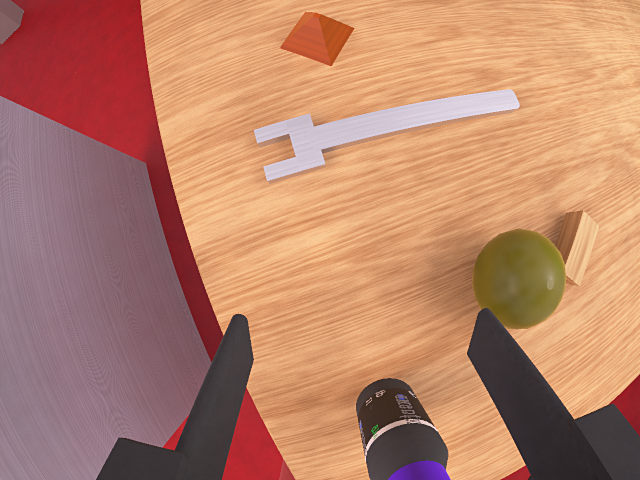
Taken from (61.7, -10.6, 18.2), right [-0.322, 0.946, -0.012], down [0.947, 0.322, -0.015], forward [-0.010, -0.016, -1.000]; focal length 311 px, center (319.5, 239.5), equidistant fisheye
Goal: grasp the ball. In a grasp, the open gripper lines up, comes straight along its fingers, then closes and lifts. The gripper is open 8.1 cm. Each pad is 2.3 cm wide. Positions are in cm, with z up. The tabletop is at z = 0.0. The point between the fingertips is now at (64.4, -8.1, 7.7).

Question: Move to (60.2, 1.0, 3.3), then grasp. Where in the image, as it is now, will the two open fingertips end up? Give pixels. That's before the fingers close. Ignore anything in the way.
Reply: (467, 288) and (573, 280)

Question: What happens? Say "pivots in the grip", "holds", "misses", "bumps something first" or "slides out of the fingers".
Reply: holds
